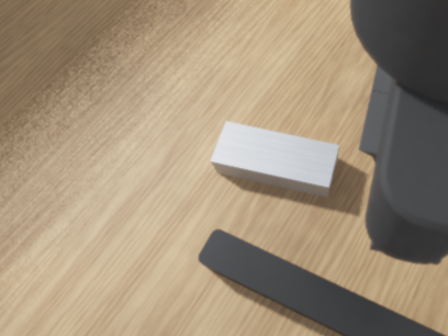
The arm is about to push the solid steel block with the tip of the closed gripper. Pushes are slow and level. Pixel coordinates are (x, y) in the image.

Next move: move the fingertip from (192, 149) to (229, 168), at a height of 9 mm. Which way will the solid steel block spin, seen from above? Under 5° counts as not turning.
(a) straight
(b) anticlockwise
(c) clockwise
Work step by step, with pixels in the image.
In the image, it goes mostly right.
The center of mass is at (276, 159).
The push's line passes below the center of mass.
Pushing right, below the center of mass, turns it counterclockwise.
Answer: b
